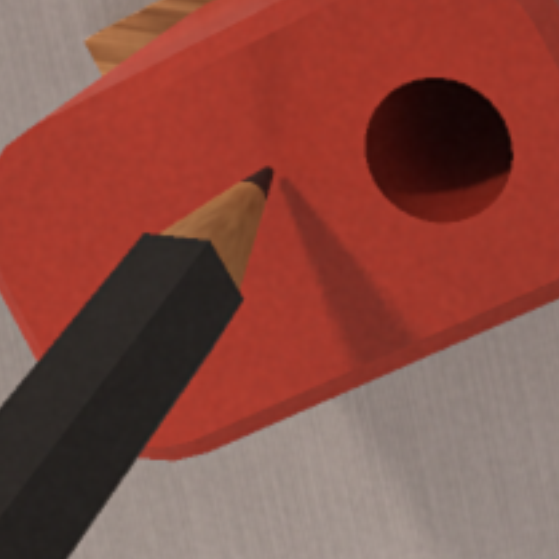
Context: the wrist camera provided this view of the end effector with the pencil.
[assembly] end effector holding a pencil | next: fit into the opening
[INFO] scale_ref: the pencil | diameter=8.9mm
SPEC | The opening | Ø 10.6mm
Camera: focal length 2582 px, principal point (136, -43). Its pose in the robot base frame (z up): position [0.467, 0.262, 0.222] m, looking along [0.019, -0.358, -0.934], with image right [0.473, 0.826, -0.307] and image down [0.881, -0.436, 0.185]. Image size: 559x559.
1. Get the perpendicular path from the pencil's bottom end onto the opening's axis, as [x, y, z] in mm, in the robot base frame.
[4.0, 11.5, 0.0]
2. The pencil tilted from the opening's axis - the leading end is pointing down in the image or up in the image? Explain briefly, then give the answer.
Leading end at (268, 171)
30 mm back along its center line: (133, 351)
If it were straight, that would be at (140, 301)
The difference has a component of 51.4 px down in the image
At about 15.65 px/mm, that's 51.4 / 15.65 = 3.3 mm
Its tail end leans asin(3.3 / 30) = 6° that way, so its leading end points up in the image
Answer: up
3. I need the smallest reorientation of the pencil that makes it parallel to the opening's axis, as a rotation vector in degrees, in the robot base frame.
[-4, -5, 0]
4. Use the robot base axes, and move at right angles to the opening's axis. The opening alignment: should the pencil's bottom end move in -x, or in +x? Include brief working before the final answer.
Move right ≈ 12.0 mm, along [0.50, 0.87, 0.00]
Move down in the image ≈ -2.2 mm, along [0.87, -0.50, 0.00]
x: 12.0 × 0.5 + -2.2 × 0.87 = 4.1 mm
Answer: +x
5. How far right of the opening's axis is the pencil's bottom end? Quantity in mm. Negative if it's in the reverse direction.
-12.0
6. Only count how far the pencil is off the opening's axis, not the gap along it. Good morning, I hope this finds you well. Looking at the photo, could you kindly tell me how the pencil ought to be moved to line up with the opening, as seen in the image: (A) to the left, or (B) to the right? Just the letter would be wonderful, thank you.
B
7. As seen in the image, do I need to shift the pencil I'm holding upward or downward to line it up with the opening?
upward
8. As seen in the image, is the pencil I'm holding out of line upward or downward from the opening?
downward
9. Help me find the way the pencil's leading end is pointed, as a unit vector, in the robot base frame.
[-0.09, 0.07, -0.99]
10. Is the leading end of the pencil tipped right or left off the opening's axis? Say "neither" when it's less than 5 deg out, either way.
neither
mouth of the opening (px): (438, 150)
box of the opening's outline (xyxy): [365, 77, 512, 222]
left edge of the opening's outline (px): (364, 144)
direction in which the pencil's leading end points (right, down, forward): [0.32, -0.29, 0.90]
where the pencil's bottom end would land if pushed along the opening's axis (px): (273, 166)
